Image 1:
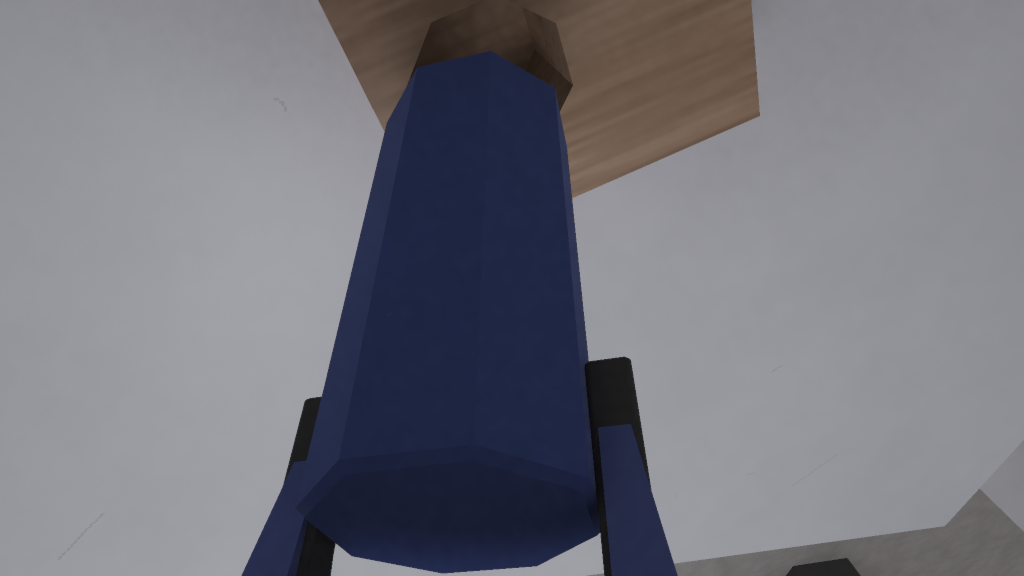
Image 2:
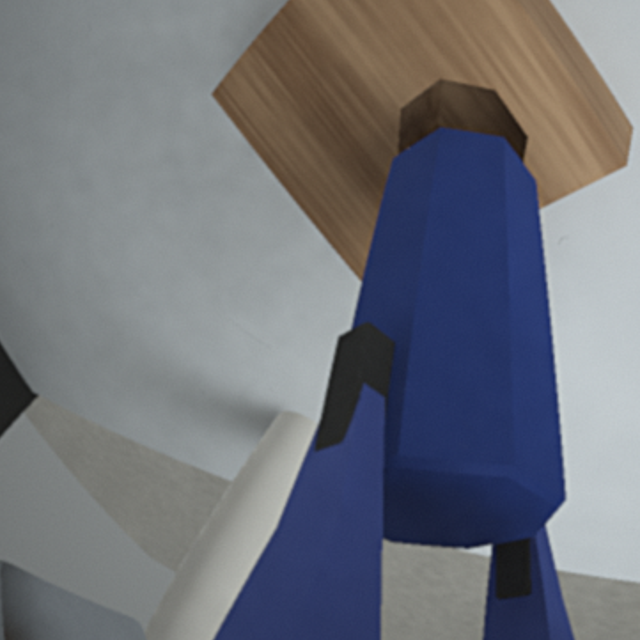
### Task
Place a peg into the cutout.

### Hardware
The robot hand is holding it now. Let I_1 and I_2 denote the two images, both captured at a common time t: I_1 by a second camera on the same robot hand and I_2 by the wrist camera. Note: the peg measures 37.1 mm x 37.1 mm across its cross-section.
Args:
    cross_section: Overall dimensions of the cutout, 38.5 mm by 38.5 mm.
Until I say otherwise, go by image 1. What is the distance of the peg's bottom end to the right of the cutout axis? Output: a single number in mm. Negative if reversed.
-7
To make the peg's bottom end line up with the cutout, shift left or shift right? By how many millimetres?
7 mm right
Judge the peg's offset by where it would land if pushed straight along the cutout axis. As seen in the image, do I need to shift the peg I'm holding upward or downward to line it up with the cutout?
upward
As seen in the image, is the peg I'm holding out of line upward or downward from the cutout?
downward
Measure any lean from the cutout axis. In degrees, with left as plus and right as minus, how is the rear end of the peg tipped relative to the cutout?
+14°
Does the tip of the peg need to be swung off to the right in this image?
No.
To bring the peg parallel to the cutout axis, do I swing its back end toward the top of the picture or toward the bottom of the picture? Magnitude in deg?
12° up
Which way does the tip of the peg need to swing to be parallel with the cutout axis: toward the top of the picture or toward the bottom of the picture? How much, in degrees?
12° down
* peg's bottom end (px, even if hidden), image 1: (478, 132)
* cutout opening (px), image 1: (492, 86)
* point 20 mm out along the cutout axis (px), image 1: (513, 116)
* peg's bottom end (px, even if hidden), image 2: (460, 190)
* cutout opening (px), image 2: (459, 146)
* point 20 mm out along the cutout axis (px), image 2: (433, 173)
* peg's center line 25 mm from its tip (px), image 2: (456, 252)
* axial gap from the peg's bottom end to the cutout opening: 17 mm
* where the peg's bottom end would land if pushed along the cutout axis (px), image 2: (479, 166)
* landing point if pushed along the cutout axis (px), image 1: (463, 106)
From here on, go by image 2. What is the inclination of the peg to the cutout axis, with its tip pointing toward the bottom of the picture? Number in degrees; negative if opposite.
-10
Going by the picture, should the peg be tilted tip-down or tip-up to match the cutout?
tip-down
